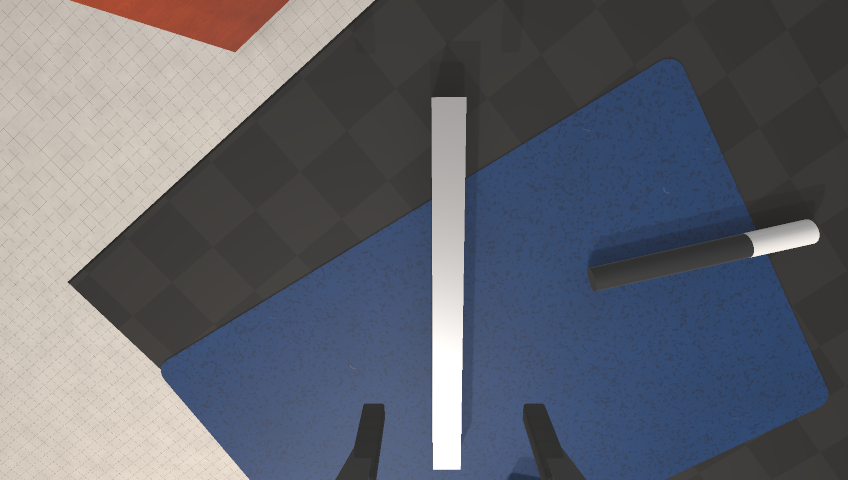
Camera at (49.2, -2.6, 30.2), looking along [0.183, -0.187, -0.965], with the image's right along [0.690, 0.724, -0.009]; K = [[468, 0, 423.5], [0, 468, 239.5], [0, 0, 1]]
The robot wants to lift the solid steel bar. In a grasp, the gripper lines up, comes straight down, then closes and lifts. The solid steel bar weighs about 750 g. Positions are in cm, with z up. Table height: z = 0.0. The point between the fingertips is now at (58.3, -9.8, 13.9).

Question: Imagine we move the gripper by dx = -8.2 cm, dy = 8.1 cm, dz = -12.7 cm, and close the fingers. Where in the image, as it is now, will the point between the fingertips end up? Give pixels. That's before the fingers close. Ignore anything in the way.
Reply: (448, 113)

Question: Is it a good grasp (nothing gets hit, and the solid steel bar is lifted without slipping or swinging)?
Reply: No

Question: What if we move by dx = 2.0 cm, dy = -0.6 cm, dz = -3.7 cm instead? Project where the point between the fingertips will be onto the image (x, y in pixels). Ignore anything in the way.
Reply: (468, 397)

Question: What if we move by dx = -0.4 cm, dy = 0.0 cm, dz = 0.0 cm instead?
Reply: (447, 405)
